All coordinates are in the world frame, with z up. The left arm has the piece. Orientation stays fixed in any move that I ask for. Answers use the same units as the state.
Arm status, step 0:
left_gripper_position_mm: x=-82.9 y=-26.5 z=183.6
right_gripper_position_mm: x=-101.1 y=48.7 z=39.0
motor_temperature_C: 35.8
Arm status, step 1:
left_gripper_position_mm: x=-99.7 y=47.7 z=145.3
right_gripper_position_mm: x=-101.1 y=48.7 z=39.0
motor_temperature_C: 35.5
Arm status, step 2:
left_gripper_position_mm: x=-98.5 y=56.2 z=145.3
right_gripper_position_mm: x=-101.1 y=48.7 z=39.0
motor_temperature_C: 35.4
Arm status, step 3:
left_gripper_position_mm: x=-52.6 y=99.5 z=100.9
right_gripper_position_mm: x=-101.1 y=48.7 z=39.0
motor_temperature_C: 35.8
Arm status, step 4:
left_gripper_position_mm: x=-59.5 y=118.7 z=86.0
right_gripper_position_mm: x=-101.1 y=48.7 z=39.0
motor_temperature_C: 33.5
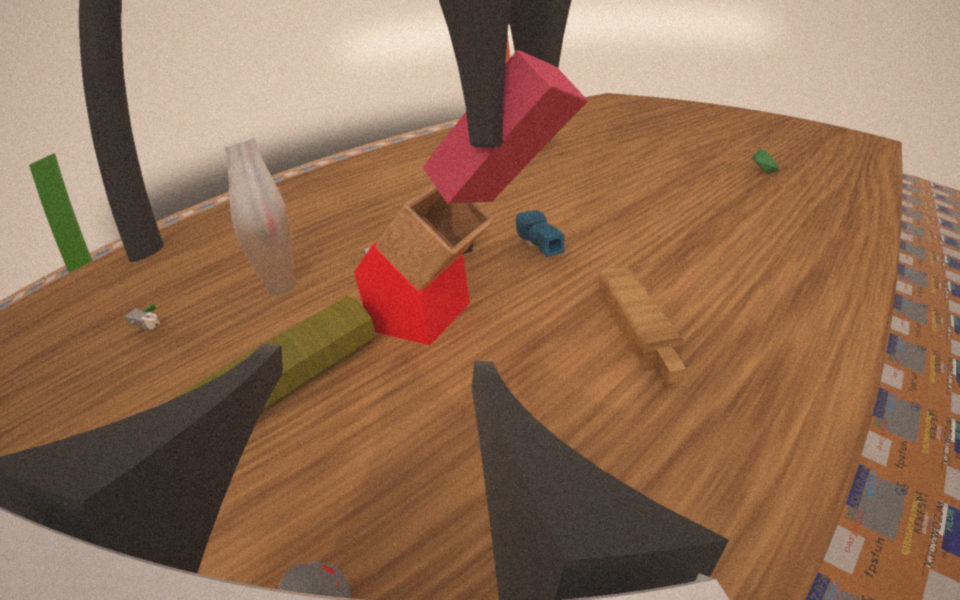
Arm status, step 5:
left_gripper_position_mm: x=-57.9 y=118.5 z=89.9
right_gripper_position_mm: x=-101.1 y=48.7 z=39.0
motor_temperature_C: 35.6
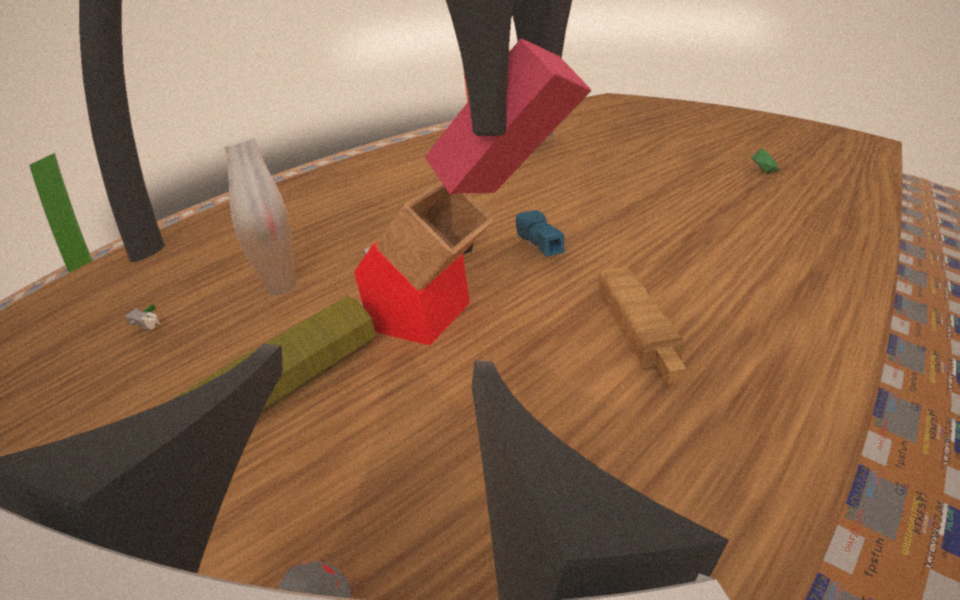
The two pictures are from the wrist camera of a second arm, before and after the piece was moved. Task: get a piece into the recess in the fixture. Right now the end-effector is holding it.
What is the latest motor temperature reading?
35.6 C
